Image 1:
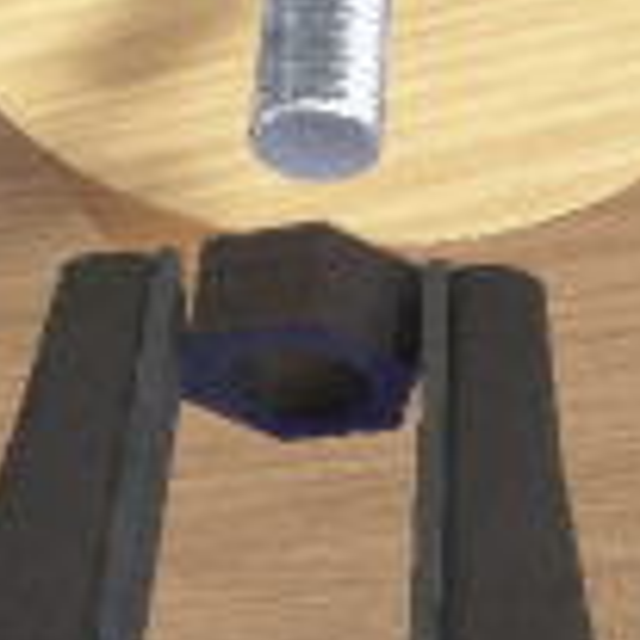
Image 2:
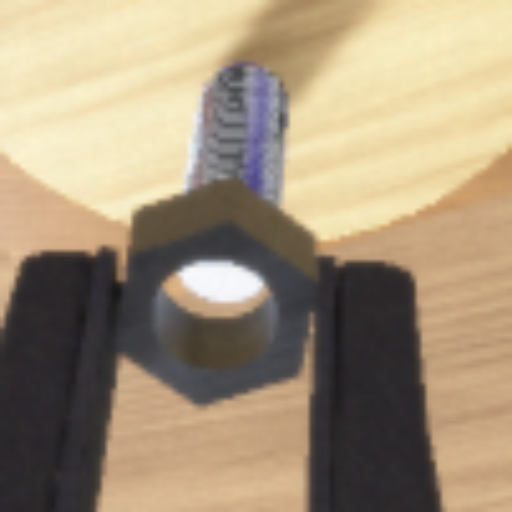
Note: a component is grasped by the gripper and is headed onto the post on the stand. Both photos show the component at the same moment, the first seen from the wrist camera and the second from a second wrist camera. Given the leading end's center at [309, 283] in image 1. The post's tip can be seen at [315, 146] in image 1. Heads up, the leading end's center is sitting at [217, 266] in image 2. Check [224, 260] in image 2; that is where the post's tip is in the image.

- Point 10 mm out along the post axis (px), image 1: [306, 258]
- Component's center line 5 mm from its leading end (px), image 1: [302, 342]
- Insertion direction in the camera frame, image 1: [0.04, -0.70, 0.71]
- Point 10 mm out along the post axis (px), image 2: [216, 321]
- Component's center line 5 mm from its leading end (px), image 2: [216, 296]
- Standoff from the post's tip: 8.8 mm
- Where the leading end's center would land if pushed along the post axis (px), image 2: [224, 215]
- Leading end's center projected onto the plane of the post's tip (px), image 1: [316, 186]
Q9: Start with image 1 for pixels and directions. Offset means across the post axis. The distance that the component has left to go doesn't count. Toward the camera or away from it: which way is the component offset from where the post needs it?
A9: Away
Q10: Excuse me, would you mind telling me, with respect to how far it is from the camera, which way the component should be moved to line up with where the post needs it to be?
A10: Nearer the camera
